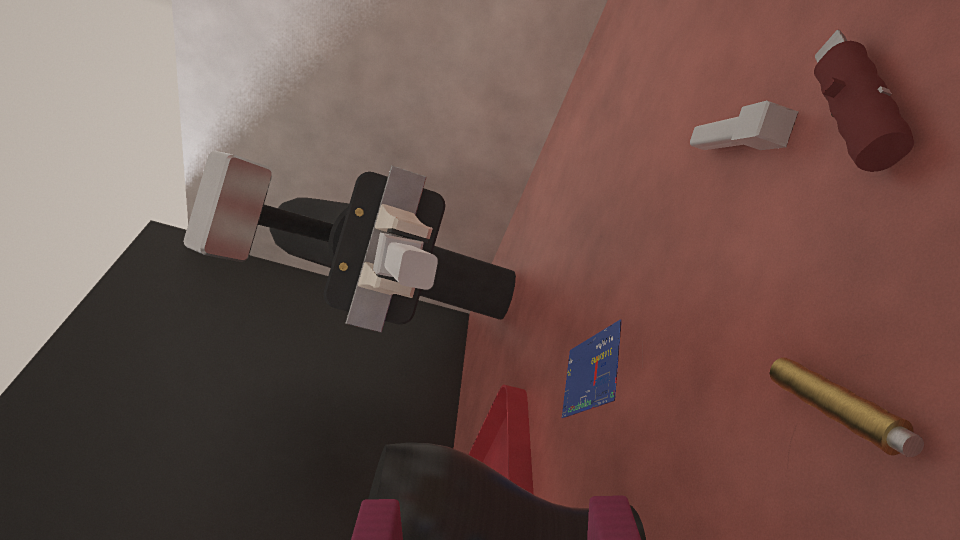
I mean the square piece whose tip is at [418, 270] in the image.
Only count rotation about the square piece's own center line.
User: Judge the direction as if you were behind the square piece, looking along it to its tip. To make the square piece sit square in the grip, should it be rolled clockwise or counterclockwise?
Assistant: Counterclockwise

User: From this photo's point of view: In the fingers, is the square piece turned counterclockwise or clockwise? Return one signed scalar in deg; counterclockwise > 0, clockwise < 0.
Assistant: 5

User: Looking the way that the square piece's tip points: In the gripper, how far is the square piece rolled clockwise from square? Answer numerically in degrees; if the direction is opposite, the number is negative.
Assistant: 5

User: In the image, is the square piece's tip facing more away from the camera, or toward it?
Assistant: Toward

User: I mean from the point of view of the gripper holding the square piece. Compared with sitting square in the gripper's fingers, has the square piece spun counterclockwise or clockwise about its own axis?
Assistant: Clockwise
